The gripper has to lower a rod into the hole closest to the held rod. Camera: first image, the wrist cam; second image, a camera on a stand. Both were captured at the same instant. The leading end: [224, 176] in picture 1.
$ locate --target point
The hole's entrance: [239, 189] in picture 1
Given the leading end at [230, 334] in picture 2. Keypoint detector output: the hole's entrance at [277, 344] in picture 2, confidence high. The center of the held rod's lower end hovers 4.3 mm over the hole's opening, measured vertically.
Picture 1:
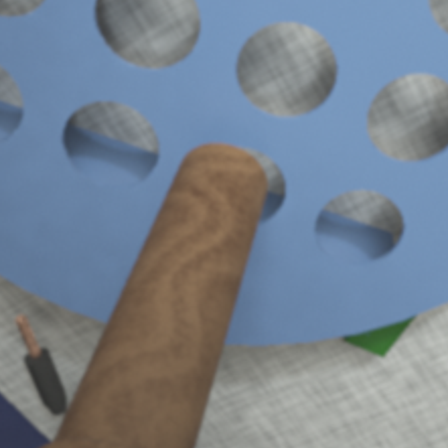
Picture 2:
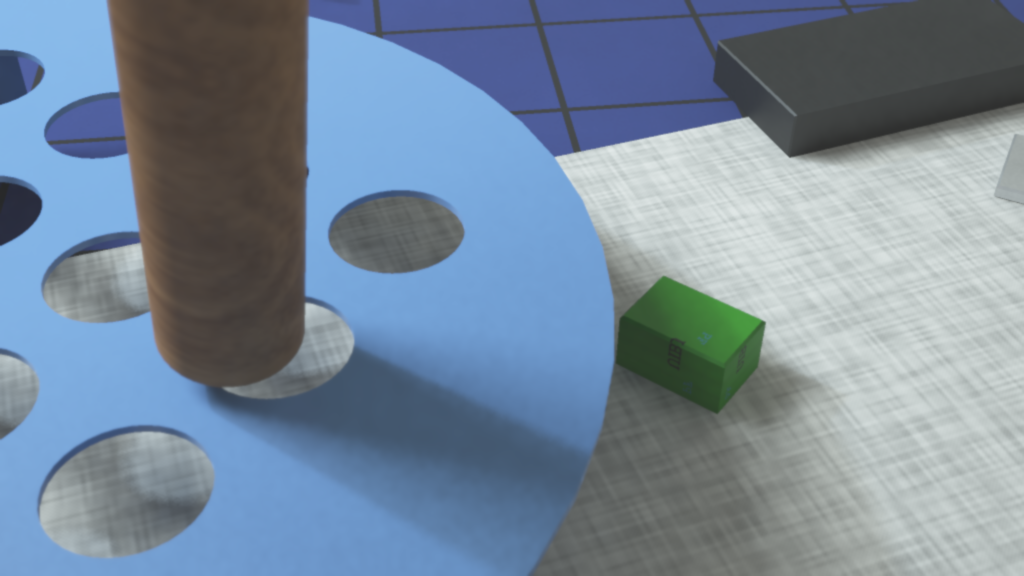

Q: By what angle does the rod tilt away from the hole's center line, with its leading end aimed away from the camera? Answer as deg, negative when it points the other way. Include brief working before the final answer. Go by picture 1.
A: If it were straight, the rod would be seen about 28° from end-on
It's seen about 39° from end-on
Its rear end leans 39 - 28 = 11° further from the camera, so its leading end points nearer to the camera
Answer: -11

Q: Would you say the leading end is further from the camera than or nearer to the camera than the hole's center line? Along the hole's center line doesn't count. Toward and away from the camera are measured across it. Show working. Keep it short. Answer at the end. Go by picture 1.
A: Picture 1: leading end at [224, 176], hole at [239, 189]
Picture 2: leading end at [230, 334], hole at [277, 344]
Let g be the gap along the axis, d the offset away from picture 1's camera, and s the offset to the right in picture 1
s ≈ -4.3 mm
In picture 1 it looks -2.8 mm out along the axis: 0.48 g + 0.87 d + 0.02 s = -2.8
In picture 2 it looks 2.7 mm out along the axis: 0.74 g - 0.36 d + 0.57 s = 2.7
Solving: g = 4.3 mm, d = -5.5 mm
Answer: Nearer

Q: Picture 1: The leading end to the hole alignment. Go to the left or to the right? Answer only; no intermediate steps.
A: Right

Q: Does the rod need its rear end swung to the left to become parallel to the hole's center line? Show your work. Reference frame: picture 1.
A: Leading end at [224, 176]
50 mm back along its center line: [171, 321]
If it were straight, that would be at [205, 294]
The difference has a component of 30.5 px to the left
At about 5.05 px/mm, that's 30.5 / 5.05 = 6.0 mm
Its rear end leans asin(6.0 / 50) = 7° that way, so its leading end points to the right
Answer: No

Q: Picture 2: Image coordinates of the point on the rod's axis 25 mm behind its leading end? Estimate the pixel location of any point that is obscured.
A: [223, 228]

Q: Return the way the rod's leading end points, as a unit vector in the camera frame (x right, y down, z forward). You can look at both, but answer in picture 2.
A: [-0.13, 0.63, 0.76]

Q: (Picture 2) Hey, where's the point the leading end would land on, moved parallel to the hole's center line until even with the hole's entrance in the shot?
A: [234, 354]

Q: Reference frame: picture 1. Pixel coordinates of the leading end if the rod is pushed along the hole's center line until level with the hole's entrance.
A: [226, 168]

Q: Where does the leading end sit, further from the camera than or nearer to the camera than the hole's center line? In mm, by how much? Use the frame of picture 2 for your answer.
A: Nearer, 0.6 mm

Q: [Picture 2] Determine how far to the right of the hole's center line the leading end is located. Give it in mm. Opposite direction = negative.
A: -6.9

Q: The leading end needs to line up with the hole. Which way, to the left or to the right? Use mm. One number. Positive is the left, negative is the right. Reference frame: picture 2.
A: -6.9
